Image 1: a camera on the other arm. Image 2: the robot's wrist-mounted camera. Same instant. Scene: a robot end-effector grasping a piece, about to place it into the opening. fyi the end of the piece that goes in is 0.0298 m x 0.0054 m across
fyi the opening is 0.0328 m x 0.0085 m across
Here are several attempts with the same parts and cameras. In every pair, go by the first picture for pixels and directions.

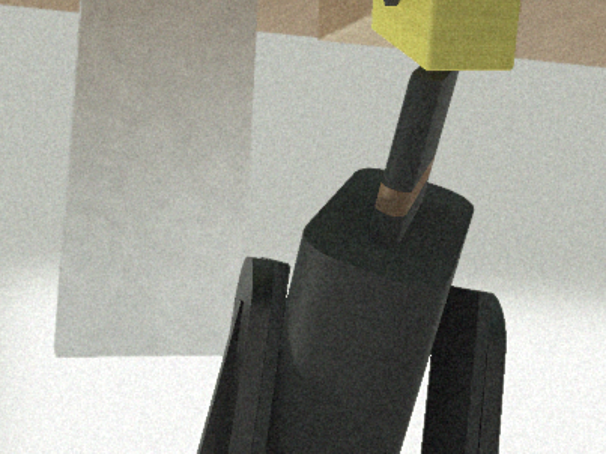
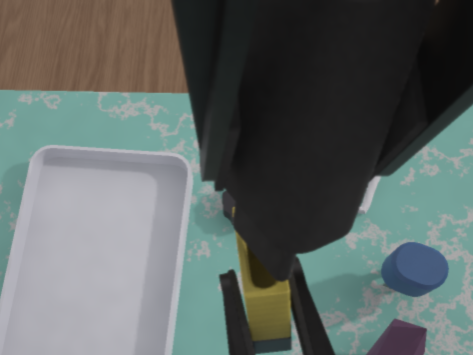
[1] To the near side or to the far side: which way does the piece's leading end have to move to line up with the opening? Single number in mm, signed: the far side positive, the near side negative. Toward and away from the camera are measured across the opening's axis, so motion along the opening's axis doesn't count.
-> 3.6
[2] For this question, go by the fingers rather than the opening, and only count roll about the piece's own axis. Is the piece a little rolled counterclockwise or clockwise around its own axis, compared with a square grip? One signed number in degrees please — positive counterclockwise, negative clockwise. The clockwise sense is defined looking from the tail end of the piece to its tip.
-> 26.3
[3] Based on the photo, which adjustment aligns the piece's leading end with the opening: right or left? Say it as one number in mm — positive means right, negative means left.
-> -1.1
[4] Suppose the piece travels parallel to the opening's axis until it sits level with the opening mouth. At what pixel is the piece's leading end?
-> (439, 51)
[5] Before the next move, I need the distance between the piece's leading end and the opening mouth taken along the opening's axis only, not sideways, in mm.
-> 2.5

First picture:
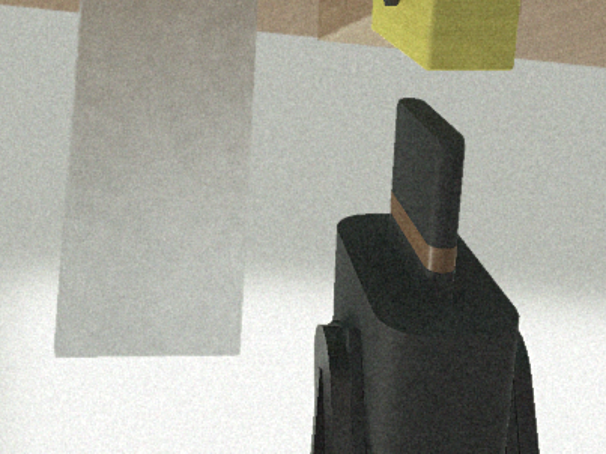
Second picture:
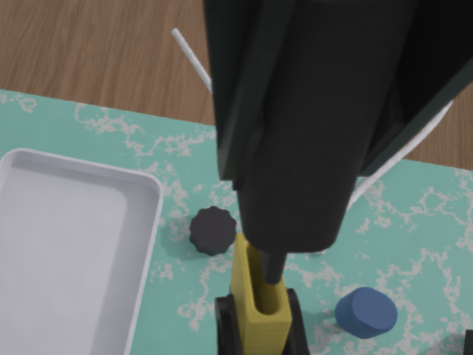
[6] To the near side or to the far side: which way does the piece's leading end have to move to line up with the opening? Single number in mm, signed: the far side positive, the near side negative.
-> 0.0
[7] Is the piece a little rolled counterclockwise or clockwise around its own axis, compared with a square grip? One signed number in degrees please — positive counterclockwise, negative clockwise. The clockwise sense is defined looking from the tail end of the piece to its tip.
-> 0.0
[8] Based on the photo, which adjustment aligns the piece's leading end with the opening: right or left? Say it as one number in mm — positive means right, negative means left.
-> 0.0
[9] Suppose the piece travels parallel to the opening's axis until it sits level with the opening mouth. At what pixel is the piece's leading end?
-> (433, 47)
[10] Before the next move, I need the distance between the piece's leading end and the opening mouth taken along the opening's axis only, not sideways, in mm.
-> 13.0

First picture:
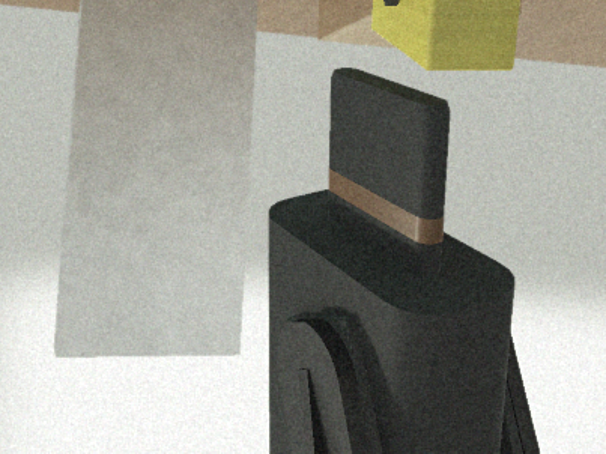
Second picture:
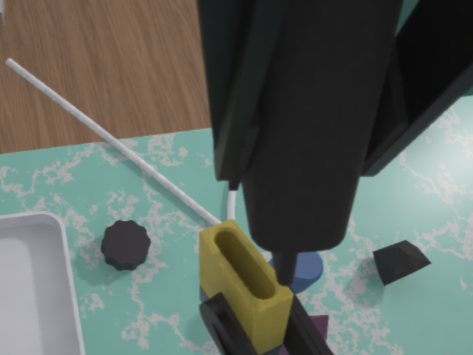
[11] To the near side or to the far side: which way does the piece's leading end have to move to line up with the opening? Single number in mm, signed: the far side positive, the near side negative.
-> 8.1
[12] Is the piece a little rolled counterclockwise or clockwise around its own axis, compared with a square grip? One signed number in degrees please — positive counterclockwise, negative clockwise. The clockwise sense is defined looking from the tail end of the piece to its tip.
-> 0.0
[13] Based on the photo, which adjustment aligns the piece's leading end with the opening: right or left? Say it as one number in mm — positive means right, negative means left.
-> 7.8
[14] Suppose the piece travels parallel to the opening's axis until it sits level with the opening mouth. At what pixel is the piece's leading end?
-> (388, 53)
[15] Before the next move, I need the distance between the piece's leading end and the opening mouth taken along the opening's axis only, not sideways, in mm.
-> 5.5

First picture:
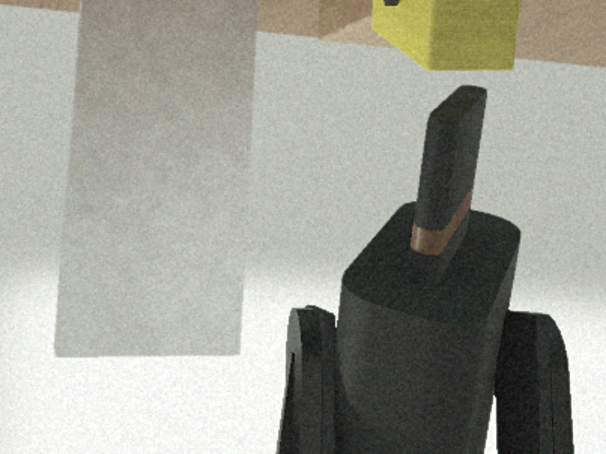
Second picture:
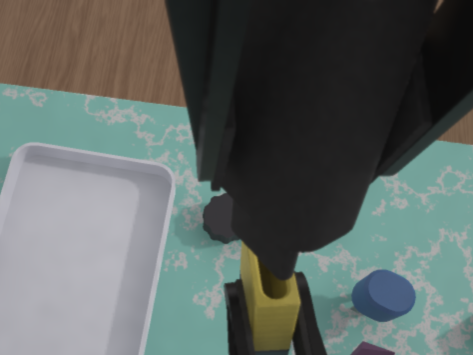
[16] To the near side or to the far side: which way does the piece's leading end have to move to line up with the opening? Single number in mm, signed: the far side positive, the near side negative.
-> 1.8
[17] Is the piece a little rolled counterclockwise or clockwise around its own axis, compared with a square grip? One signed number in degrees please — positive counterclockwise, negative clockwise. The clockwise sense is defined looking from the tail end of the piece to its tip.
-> 30.8
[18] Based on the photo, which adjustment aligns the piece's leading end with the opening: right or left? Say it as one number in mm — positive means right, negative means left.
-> -5.4
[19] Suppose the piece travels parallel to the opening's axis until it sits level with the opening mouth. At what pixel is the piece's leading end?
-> (464, 51)
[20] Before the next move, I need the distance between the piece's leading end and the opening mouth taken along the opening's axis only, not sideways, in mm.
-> 9.1

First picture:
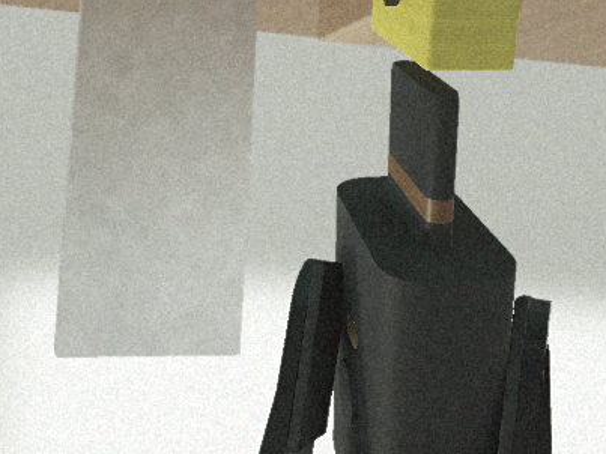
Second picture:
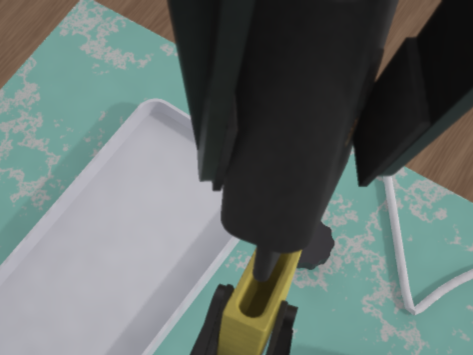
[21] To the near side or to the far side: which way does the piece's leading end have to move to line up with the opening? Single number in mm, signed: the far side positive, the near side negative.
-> -6.5
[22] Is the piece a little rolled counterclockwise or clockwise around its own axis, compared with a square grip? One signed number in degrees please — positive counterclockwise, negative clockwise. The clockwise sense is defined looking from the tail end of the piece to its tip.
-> -29.2
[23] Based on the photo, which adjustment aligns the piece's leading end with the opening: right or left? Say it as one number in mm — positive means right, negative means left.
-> 1.6
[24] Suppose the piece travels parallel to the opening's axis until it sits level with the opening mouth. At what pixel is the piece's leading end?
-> (425, 40)
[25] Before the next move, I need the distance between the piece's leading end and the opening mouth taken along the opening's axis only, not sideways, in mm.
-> 6.8

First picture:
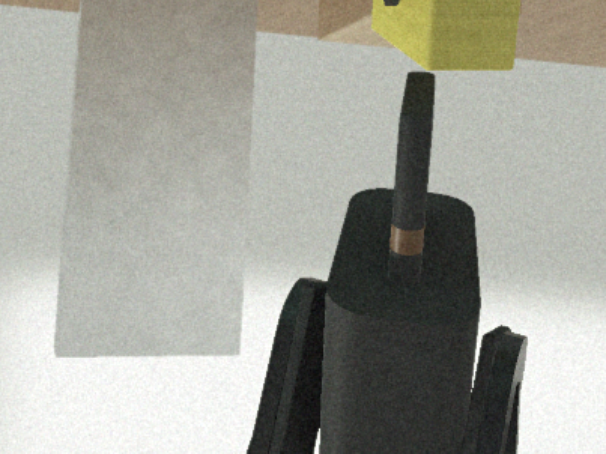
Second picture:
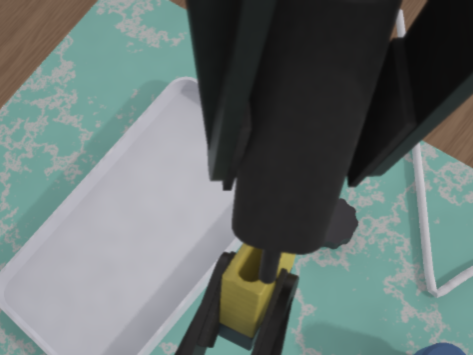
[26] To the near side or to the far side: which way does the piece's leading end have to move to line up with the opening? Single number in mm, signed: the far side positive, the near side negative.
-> 7.0
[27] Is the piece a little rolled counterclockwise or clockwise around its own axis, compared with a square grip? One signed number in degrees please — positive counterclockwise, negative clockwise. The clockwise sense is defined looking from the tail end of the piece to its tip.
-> -14.7
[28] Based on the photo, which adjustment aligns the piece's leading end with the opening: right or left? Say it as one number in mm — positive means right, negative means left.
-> 2.0
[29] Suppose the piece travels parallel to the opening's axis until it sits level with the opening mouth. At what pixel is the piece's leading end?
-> (421, 54)
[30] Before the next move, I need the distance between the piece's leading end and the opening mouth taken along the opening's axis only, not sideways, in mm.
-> 6.8
